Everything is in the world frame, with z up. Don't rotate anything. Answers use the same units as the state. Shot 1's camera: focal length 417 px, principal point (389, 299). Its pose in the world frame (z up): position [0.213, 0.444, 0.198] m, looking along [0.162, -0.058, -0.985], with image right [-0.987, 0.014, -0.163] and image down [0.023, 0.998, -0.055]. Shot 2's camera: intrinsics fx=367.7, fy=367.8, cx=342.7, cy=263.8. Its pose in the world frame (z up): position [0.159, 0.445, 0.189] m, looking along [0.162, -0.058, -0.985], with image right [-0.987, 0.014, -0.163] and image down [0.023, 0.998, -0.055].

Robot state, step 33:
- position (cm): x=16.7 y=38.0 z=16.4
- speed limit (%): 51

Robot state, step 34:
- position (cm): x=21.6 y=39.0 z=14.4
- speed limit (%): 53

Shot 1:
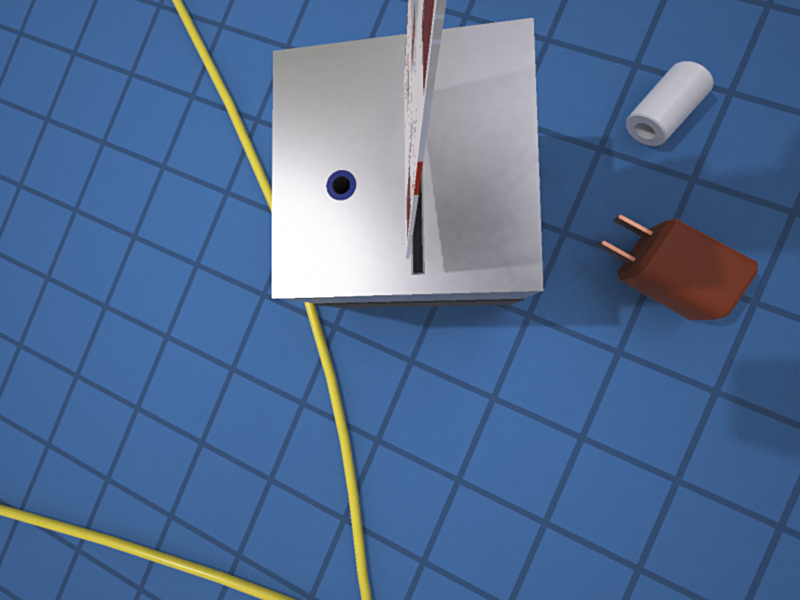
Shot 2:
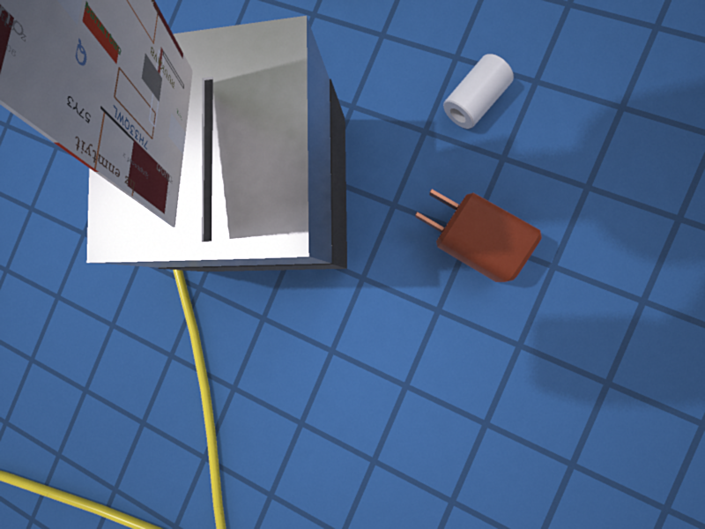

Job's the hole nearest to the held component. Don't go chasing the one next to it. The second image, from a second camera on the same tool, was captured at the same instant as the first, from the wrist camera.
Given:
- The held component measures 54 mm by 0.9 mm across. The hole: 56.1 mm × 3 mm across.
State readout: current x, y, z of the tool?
x=21.6 y=39.0 z=14.4
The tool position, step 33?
x=16.7 y=38.0 z=16.4
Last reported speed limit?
53%
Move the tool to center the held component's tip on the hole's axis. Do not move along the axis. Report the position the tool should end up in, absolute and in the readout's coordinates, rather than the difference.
x=21.4 y=39.0 z=14.4
